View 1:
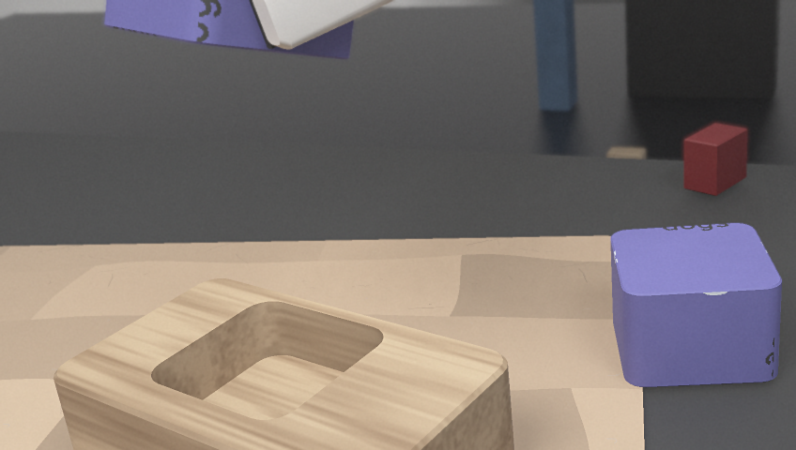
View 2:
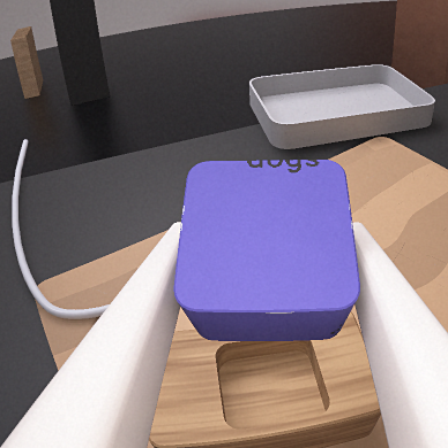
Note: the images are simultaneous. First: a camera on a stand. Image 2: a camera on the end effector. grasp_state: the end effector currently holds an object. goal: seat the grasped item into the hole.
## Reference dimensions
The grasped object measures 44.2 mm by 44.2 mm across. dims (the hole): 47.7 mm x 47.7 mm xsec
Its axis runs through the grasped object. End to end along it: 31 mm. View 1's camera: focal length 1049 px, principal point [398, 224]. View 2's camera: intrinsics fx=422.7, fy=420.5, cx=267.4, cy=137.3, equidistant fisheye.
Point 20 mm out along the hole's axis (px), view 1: [255, 287]
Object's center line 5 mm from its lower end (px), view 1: [229, 21]
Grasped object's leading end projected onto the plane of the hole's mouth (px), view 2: [271, 387]
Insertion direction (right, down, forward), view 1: [0.11, 0.91, 0.40]
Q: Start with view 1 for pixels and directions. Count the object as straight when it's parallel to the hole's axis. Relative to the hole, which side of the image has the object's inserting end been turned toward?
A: Left
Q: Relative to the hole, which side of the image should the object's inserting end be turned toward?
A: Right
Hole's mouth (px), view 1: [268, 354]
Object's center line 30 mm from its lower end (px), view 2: [266, 230]
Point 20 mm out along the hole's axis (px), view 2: [269, 358]
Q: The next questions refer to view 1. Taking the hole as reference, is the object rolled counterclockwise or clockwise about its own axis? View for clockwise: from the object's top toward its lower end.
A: Clockwise
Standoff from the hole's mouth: 82.2 mm
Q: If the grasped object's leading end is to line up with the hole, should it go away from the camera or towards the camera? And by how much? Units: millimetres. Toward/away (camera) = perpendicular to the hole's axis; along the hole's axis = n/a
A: Towards, 3.1 mm
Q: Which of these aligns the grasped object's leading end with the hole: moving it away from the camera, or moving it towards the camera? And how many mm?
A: Towards, 3.1 mm
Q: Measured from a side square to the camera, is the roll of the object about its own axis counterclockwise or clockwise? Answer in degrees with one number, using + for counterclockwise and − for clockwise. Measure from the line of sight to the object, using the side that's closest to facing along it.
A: 34
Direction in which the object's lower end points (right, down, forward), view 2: [0.02, 0.65, 0.76]
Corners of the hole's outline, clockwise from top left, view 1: [138, 376], [264, 297], [394, 332], [273, 426]
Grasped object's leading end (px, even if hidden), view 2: [268, 274]
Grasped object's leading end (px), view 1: [226, 43]
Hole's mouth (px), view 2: [270, 378]
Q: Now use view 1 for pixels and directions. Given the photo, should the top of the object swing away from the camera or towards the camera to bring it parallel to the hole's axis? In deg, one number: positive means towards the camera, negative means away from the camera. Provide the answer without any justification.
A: 10
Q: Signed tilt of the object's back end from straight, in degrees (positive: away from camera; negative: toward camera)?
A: +10°
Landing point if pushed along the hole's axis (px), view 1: [280, 346]
